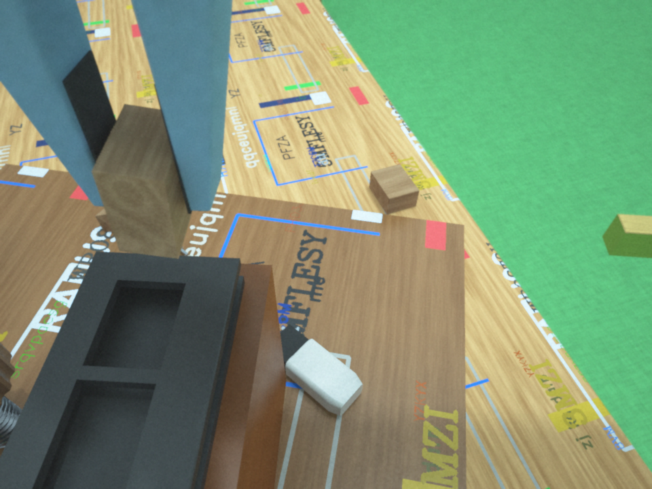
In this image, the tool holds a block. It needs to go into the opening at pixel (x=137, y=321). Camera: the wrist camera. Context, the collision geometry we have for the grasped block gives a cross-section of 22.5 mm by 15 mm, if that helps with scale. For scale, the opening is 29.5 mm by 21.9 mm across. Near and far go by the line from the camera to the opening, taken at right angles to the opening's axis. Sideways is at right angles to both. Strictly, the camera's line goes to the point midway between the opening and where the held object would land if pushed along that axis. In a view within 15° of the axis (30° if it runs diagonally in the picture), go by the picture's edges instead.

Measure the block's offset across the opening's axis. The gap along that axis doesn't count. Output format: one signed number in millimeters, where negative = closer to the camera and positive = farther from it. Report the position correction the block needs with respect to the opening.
-7.2

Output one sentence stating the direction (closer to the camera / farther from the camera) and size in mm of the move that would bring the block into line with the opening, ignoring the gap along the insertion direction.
Move it 7.2 mm closer to the camera.

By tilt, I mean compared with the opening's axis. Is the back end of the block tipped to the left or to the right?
right

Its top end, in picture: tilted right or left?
right

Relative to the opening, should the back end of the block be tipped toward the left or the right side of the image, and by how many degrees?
Toward the left side, 5 degrees

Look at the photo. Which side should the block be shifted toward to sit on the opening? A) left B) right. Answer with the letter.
A

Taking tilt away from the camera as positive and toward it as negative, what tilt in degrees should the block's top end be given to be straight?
+7°

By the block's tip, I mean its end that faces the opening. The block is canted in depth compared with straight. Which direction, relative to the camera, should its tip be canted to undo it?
Toward the camera
